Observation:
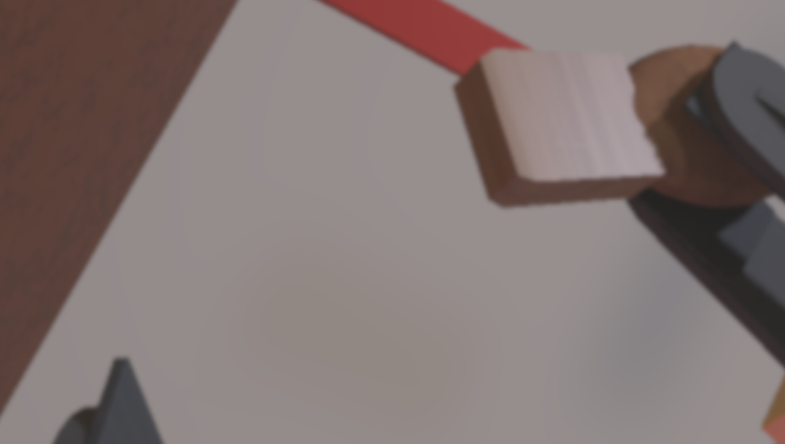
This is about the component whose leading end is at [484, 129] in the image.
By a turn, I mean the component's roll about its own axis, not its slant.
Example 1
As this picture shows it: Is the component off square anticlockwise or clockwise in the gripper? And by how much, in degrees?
6.2° clockwise
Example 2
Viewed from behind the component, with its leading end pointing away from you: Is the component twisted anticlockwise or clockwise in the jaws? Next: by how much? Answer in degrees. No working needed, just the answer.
6.2° anticlockwise
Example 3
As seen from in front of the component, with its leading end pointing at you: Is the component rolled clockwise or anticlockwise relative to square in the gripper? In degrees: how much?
6.2° clockwise
